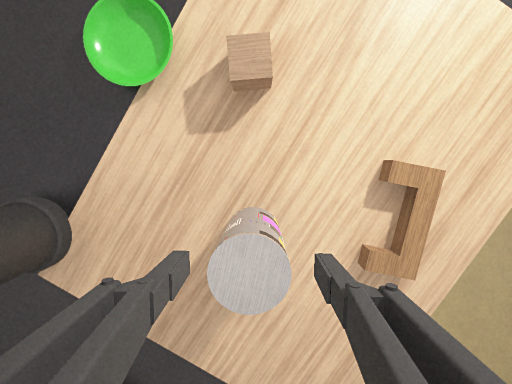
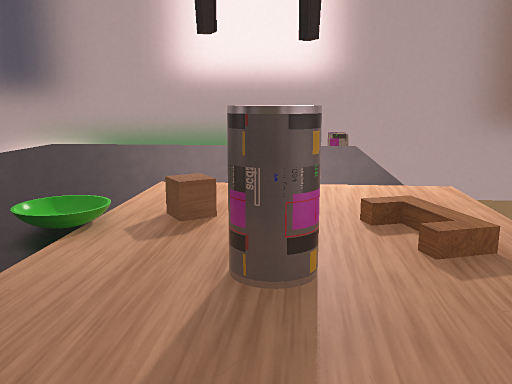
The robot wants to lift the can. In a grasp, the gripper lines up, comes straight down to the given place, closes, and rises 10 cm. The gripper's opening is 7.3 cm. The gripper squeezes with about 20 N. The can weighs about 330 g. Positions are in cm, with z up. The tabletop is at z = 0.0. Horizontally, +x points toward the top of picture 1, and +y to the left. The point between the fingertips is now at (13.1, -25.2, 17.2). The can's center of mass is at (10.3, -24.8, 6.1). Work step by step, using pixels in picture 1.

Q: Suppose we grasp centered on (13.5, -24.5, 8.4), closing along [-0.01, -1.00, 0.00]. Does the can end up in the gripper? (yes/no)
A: Open fingertips: (206, 222) and (287, 224)
Their height above the table: 8.4 cm
Way in: clear.
The fingers overlap it by 3.8 cm from their tips.
They meet a corner or a slope.
That's too steep for friction to hold.
Answer: no
